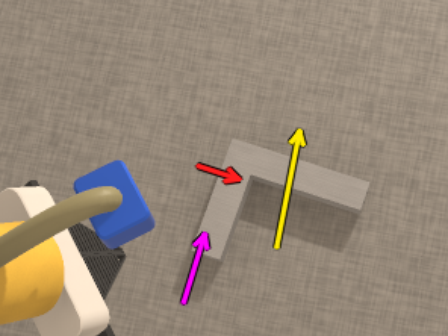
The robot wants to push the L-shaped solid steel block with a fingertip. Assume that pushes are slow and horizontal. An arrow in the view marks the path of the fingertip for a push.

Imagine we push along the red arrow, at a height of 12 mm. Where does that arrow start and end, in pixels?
From (198, 166) to (238, 179)

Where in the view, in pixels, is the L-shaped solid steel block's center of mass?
(268, 191)

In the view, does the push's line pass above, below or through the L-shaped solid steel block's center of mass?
Through it

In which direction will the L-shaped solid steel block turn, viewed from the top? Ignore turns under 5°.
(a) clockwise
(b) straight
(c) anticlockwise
b
